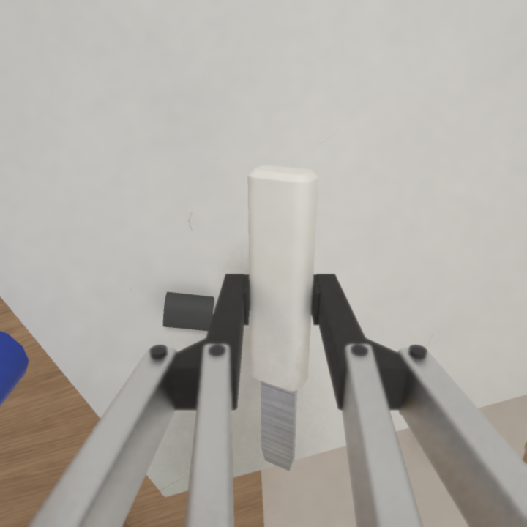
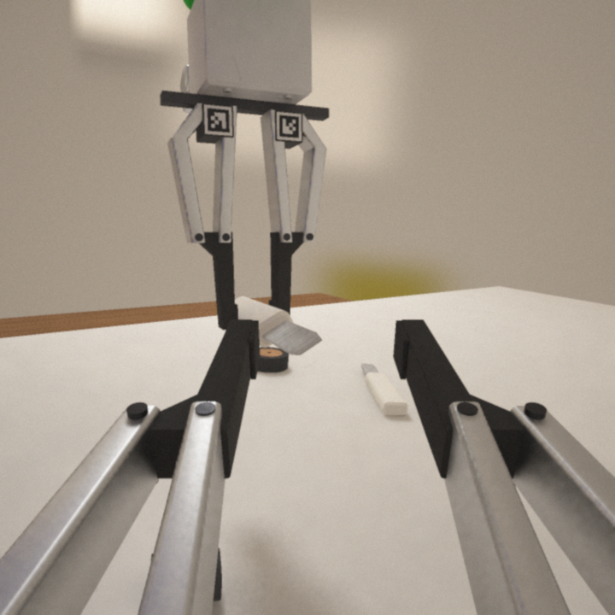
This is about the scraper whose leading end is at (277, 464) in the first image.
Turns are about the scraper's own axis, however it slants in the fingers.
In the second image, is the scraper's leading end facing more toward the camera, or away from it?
toward

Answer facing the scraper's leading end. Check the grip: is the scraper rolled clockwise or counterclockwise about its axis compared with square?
counterclockwise

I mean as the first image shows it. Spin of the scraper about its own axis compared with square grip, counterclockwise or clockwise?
clockwise
